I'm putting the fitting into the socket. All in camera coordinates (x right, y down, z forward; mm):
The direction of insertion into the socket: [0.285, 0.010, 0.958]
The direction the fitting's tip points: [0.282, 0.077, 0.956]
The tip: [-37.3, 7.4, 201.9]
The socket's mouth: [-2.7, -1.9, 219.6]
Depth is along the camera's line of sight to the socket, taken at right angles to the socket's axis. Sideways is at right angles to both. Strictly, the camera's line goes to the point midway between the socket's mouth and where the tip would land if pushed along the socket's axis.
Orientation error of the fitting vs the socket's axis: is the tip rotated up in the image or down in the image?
down
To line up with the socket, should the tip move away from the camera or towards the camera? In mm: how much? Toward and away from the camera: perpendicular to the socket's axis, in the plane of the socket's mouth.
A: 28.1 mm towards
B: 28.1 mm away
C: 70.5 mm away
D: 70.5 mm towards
A
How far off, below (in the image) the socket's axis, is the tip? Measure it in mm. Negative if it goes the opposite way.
9.3
